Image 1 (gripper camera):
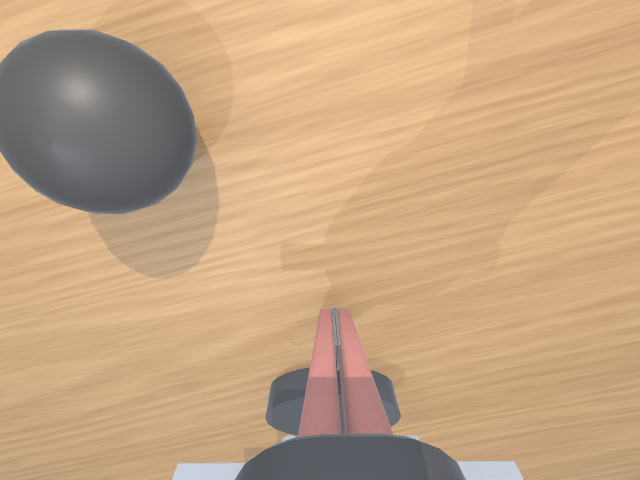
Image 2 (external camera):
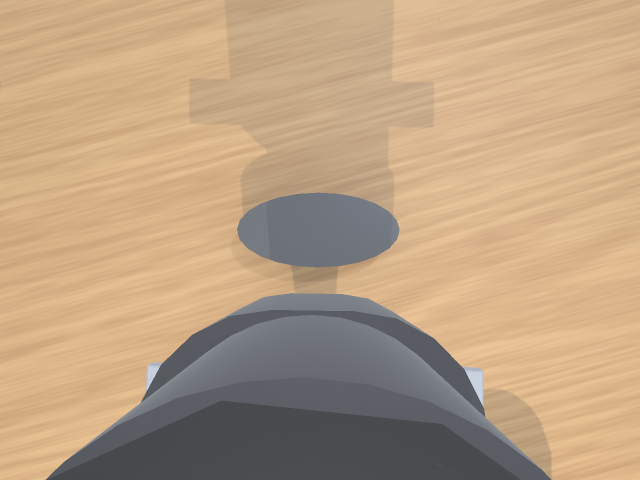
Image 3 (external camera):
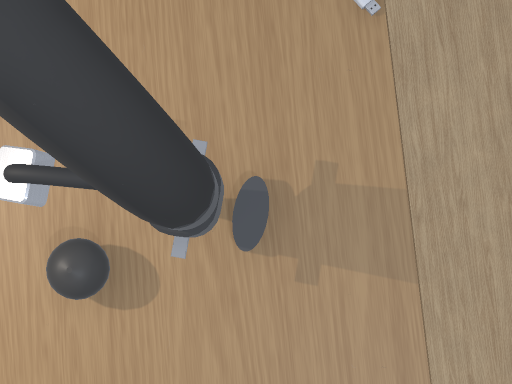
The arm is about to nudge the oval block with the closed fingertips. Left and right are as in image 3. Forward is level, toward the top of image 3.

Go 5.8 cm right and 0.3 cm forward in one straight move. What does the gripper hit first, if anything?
The oval block
